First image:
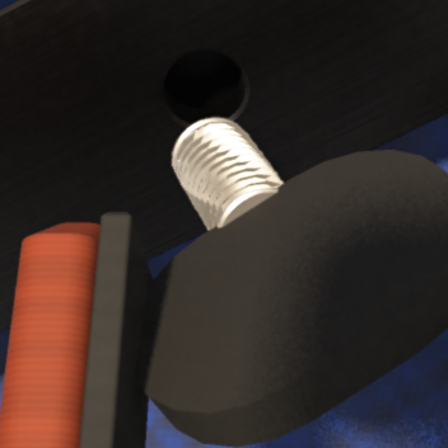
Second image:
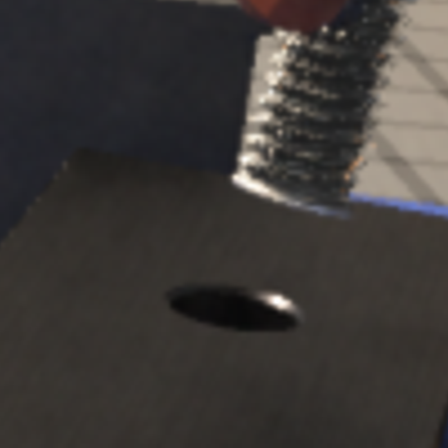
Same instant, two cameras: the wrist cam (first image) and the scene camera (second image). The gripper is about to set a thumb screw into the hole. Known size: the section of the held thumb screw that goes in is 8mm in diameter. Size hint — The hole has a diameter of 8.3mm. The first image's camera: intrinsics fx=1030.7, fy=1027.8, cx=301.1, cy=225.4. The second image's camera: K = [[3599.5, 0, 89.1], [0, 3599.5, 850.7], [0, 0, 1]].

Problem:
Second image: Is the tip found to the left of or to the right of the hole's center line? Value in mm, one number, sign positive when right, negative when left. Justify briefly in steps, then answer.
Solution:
Tip at x=290, y=201, hole at x=234, y=307
Gap along the axis ≈ 7.9 mm
Pushed straight in, it lands at x=270, y=321
Its miss has a component of 38.1 px right
Scale that way ≈ 15.77 px/mm
Offset = 38.1 / 15.77 = 2.4 mm
=> +2.4
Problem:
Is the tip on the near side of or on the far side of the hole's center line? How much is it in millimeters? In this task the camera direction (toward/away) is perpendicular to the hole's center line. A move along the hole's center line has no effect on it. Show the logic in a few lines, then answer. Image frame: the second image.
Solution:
The second image: tip at x=290, y=201, hole at x=234, y=307
The first image: tip at x=210, y=152, hole at x=204, y=90
Let g be the gap along the axis, d the offset away from the second image's camera, and s the offset to the right in the second image
s ≈ 2.4 mm
In the second image it looks 7.0 mm out along the axis: 0.95 g + 0.3 d = 7.0
In the first image it looks -0.6 mm across the axis (right is positive): 0.91 d + 0.42 s = -0.6
Solving: g = 7.9 mm, d = -1.8 mm
=> 1.8 mm to the near side
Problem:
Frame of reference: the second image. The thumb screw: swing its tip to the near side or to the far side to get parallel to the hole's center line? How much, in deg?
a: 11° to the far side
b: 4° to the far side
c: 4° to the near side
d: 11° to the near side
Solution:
a
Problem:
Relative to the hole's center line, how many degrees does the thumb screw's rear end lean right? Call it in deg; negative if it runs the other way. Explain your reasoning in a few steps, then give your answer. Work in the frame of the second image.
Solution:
Tip at x=290, y=201
10 mm back along its center line: x=338, y=43
If it were straight, that would be at x=317, y=43
The difference has a component of 21.8 px right
At about 16.33 px/mm, that's 21.8 / 16.33 = 1.3 mm
Its rear end leans asin(1.3 / 10) = 7° that way, so its tip points left
=> +7
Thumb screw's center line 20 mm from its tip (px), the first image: x=285, y=264
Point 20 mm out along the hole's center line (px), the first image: x=222, y=188
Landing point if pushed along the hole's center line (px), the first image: x=204, y=117
